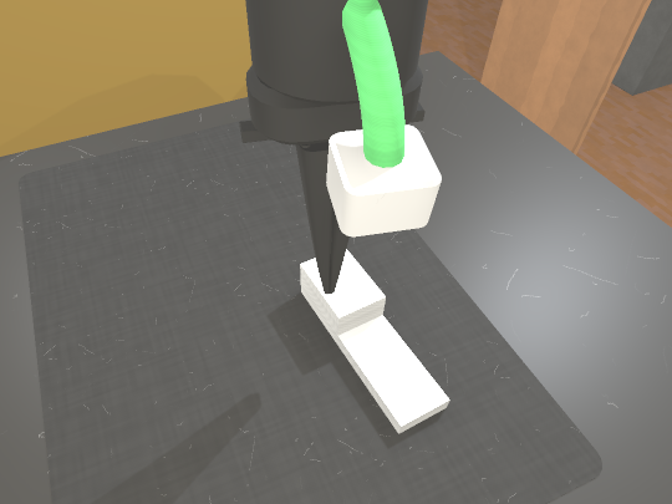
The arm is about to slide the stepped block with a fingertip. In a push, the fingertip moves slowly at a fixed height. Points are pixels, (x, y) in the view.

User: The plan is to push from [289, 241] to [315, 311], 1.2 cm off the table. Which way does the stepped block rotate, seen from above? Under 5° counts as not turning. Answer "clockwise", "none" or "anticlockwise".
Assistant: anticlockwise
